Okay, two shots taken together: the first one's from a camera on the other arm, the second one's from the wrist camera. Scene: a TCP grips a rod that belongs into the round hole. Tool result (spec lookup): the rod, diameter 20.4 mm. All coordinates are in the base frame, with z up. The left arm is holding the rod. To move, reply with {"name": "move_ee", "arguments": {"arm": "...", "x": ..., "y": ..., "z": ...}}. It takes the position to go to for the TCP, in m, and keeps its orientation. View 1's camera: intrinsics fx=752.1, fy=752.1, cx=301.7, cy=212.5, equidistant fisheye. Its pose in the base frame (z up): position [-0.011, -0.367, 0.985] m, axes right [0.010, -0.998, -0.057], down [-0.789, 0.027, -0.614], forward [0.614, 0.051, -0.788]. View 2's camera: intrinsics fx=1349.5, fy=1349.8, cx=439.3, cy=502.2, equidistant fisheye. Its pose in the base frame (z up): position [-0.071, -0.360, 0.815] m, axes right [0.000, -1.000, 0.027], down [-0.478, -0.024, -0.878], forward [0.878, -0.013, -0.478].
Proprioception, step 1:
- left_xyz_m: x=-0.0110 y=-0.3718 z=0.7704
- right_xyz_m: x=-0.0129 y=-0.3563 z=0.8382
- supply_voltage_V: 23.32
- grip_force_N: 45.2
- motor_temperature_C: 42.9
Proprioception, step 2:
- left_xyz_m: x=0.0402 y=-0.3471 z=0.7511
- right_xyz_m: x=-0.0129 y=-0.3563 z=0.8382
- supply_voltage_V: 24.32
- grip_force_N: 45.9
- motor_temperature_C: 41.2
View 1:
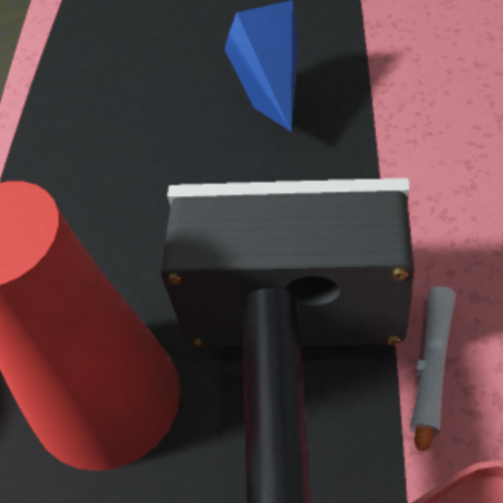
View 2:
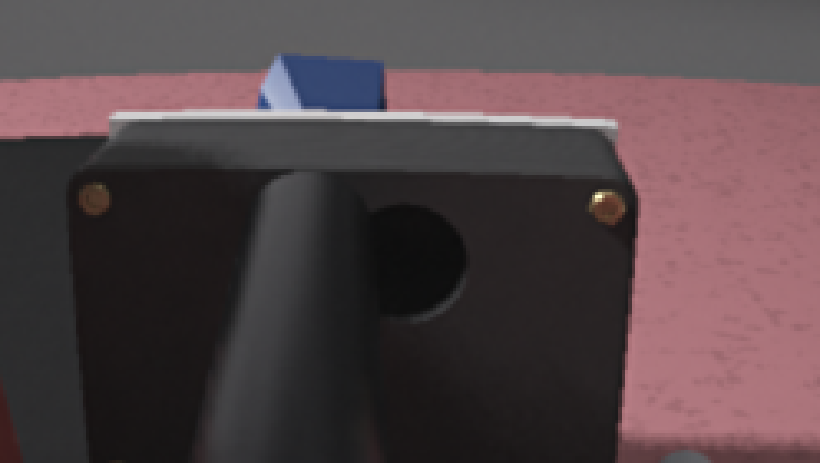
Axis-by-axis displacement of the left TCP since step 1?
x=0.0512 y=0.0247 z=-0.0193

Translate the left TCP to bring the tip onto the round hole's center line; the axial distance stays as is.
{"name": "move_ee", "arguments": {"arm": "left", "x": 0.0402, "y": -0.3620, "z": 0.7432}}
